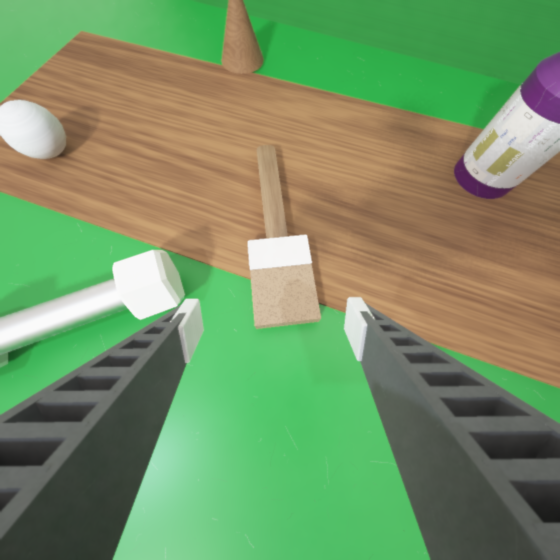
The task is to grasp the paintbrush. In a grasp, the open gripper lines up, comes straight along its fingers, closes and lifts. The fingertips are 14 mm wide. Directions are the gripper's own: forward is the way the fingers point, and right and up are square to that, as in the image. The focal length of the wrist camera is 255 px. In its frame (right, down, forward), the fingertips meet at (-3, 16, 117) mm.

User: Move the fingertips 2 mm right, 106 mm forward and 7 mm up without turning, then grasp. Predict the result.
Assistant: It's held firmly, and lifts cleanly.

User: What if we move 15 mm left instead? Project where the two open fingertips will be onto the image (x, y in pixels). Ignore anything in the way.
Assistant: (169, 315) and (313, 314)

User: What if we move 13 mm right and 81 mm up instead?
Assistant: (208, 102) and (408, 101)
